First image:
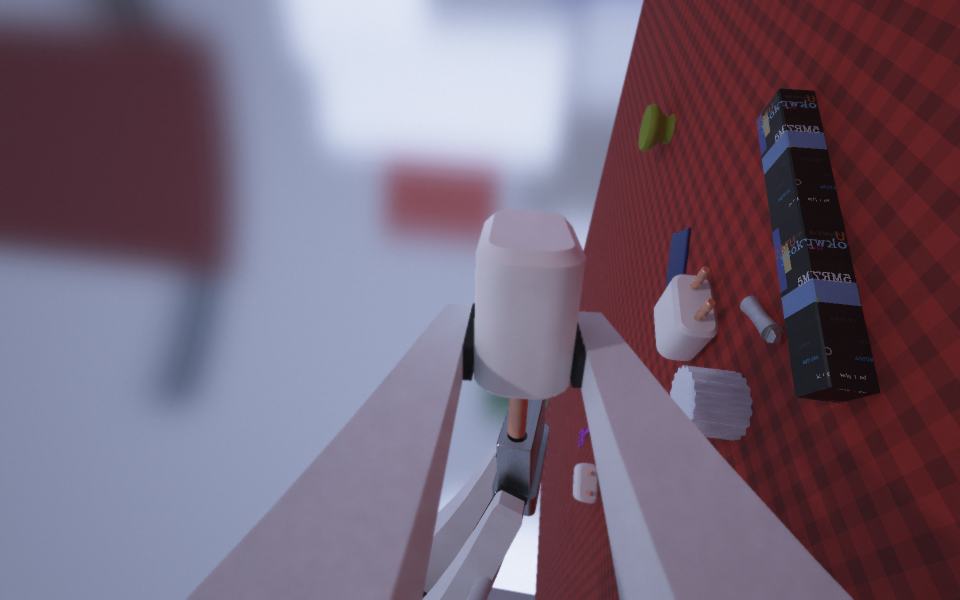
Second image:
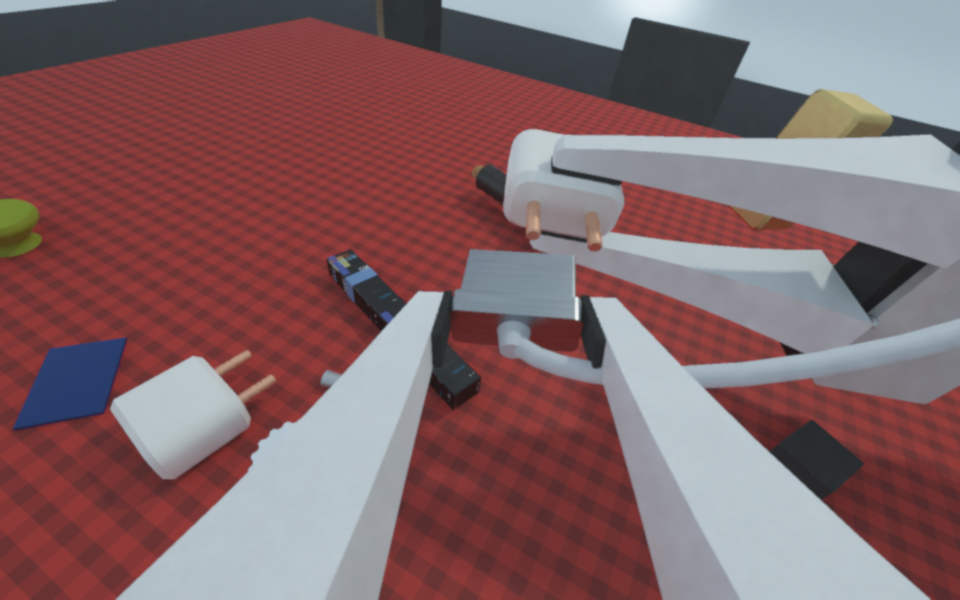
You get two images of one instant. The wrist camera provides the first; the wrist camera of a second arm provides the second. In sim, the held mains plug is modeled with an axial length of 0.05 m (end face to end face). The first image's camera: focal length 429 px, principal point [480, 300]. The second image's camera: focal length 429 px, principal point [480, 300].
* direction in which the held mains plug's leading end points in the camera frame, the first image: [-0.02, 0.91, 0.41]
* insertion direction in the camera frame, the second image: [-0.14, 0.74, -0.66]
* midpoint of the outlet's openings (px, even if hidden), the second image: [521, 264]
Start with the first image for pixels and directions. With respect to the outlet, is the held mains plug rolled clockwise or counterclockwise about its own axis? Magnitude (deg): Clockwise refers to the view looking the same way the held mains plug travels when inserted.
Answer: 11° counterclockwise
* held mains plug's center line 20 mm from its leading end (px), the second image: [562, 203]
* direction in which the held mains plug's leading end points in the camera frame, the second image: [-0.10, 0.71, -0.69]
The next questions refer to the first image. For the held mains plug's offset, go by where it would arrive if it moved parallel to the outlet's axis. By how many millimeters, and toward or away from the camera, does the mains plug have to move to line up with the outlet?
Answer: 11.7 mm away from the camera.
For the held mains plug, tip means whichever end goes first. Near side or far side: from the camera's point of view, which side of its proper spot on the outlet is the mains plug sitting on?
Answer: Near side
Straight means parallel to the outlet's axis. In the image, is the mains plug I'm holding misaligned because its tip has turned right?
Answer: No
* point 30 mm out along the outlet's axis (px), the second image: [528, 202]
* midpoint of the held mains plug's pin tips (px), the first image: [516, 409]
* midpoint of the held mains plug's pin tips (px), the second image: [564, 241]
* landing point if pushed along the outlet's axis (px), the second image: [563, 267]
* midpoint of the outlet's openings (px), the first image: [523, 413]
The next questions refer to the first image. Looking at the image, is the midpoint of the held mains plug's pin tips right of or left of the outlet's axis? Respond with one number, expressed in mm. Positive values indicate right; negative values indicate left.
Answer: -1.9
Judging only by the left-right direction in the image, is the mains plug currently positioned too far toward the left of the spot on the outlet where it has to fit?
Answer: Yes
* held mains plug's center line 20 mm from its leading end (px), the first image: [521, 344]
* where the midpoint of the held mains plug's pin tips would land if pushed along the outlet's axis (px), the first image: [516, 441]
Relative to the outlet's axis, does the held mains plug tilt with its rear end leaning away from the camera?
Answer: yes
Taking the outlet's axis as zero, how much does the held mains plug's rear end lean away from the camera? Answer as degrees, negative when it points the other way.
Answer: 2
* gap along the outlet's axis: 11.4 mm
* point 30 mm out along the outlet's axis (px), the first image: [525, 326]
